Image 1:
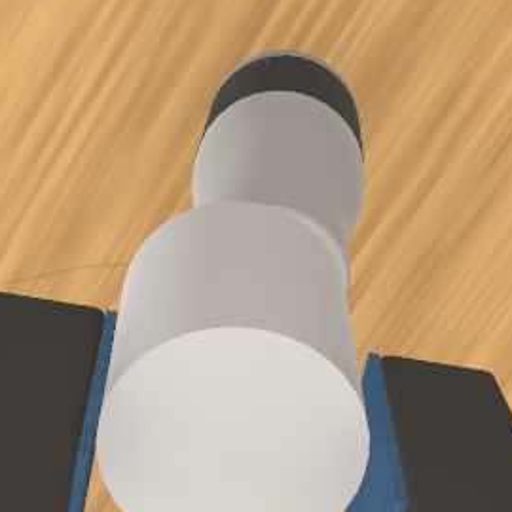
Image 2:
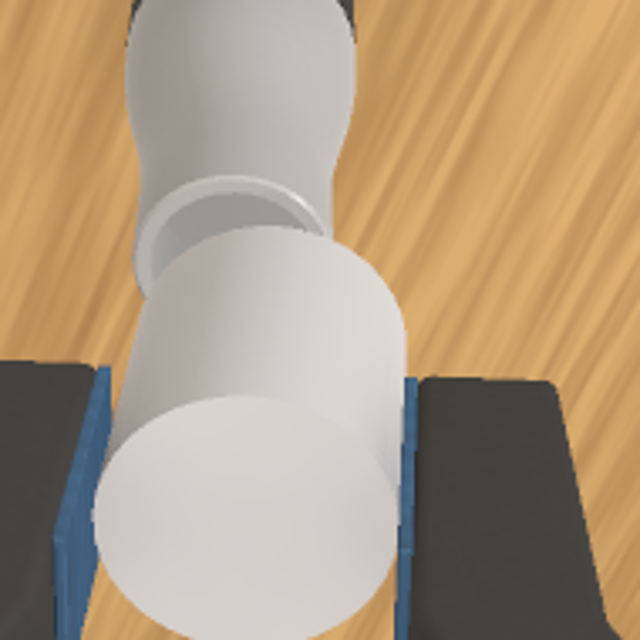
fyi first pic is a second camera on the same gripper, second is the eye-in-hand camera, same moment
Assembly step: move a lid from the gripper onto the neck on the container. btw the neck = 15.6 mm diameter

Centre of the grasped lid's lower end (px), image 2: (272, 342)
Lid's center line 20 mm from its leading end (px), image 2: (251, 493)
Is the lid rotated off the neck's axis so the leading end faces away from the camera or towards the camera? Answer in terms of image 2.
Away
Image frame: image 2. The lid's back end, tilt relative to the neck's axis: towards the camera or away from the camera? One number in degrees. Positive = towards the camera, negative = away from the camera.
3
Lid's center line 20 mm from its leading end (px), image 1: (233, 421)
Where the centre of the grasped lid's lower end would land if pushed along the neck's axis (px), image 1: (240, 266)
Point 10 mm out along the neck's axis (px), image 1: (265, 324)
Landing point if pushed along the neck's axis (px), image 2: (273, 276)
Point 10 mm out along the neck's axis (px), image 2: (230, 334)
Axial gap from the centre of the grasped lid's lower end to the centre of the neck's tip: 9.3 mm
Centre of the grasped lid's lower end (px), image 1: (234, 303)
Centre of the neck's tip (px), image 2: (233, 263)
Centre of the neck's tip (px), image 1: (269, 283)
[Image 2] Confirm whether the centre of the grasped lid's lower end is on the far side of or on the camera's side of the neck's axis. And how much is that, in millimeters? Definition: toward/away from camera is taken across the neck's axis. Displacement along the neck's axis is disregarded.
Far side, 1.1 mm
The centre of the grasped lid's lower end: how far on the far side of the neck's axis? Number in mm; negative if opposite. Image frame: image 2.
1.1
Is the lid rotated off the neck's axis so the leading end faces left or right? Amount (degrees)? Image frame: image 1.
Left, 4 deg
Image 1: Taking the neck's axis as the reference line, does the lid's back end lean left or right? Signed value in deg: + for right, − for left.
4
